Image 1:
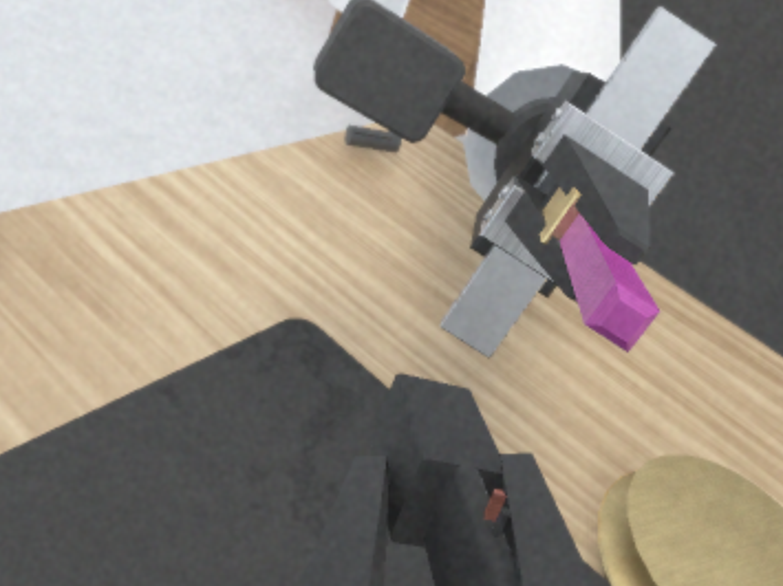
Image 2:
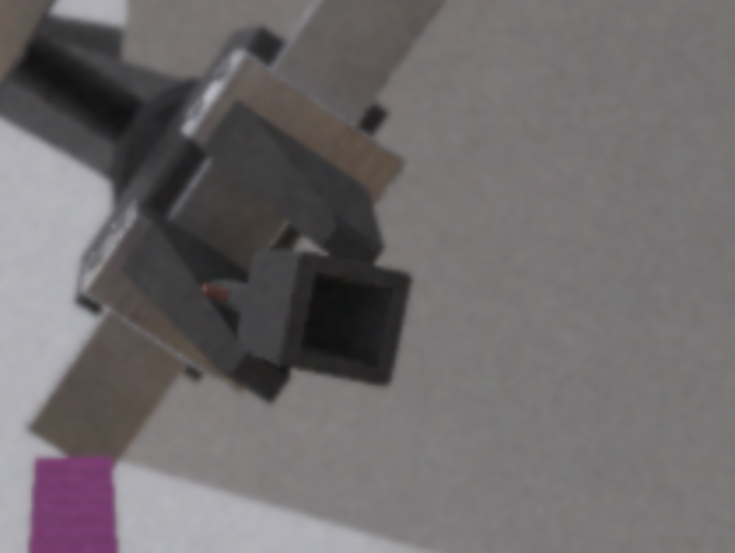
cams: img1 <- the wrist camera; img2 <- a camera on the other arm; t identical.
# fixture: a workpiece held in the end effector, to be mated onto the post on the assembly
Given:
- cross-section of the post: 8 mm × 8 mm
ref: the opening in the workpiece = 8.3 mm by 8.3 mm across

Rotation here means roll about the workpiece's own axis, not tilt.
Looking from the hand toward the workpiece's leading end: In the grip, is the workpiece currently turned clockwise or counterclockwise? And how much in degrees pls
Clockwise, 22 degrees

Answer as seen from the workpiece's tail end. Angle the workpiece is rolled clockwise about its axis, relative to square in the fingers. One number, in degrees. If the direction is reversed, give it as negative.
22
